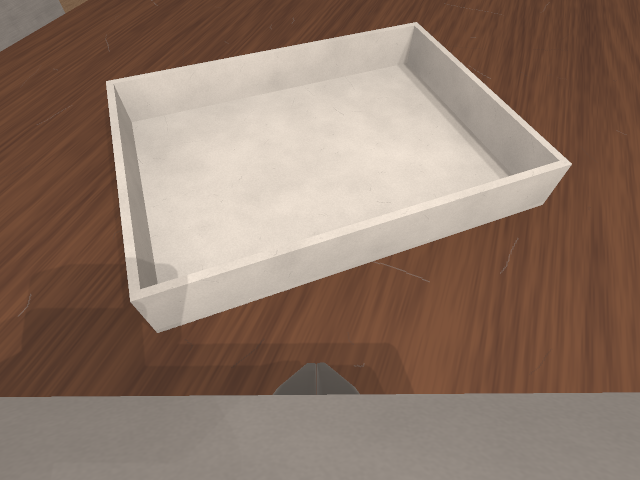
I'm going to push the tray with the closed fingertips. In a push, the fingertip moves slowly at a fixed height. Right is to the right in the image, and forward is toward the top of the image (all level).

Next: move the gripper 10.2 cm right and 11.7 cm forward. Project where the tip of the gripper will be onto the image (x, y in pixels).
(503, 156)

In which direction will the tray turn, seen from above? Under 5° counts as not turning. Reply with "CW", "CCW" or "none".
CCW
